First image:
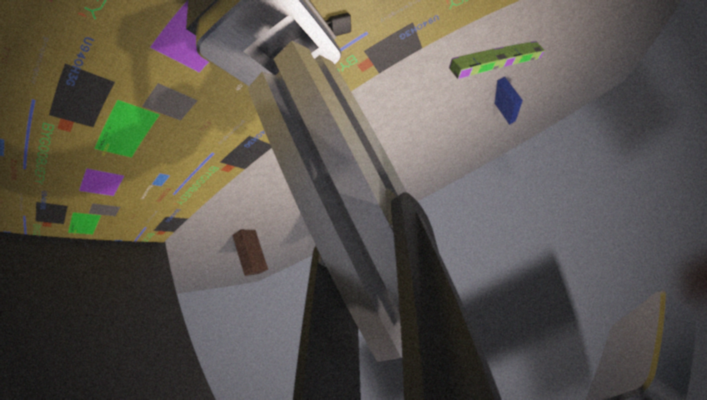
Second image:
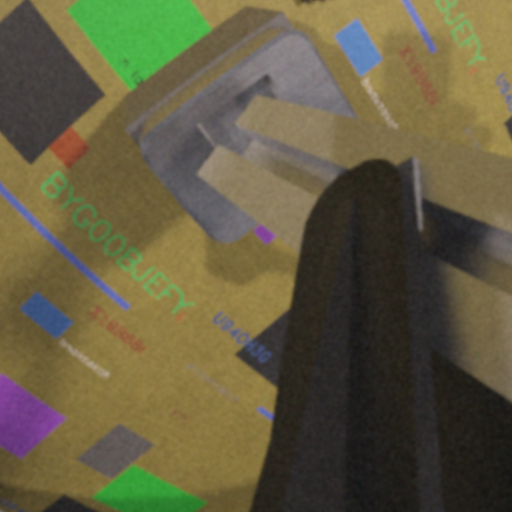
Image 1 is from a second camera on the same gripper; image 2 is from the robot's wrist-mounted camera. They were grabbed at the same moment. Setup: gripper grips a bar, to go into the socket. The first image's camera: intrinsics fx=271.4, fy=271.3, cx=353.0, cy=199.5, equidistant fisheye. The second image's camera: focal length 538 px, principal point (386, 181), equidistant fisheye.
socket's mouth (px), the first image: (282, 48)
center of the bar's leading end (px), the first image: (291, 73)
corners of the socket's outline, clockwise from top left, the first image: (243, 51), (290, 14), (319, 47), (277, 77)
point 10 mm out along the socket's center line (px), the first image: (287, 59)
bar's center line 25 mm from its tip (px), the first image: (312, 114)
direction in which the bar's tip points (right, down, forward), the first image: [-0.44, -0.89, 0.12]
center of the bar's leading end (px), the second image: (261, 162)
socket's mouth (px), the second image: (256, 132)
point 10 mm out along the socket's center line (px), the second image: (263, 139)
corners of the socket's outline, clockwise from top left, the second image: (197, 125), (267, 73), (311, 138), (246, 188)
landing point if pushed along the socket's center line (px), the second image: (242, 139)
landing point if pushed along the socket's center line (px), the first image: (278, 41)
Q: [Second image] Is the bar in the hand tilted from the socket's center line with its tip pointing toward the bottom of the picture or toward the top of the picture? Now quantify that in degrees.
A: down, 4.9 degrees
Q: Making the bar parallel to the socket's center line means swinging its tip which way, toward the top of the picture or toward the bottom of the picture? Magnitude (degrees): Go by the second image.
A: up, 4.9 degrees
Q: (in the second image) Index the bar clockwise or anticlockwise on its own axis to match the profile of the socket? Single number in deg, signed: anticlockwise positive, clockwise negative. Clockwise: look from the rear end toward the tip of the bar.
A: -12.9
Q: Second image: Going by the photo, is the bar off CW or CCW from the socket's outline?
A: It's off 12.9° CCW.
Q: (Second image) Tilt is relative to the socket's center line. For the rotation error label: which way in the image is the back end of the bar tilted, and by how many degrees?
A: Right, 8.5°
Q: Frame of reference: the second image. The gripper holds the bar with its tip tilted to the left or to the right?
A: The tip is tilted to the left.
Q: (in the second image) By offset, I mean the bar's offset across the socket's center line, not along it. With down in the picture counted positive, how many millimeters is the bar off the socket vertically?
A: 2 mm
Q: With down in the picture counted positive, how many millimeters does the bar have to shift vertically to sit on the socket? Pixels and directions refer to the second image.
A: -2 mm
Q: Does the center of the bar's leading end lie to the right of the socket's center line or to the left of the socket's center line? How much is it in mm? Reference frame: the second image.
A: left, 5 mm
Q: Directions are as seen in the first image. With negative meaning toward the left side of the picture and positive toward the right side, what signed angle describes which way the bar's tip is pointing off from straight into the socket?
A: -3.0°
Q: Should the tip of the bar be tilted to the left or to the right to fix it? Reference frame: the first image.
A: The tip should be tilted to the right.
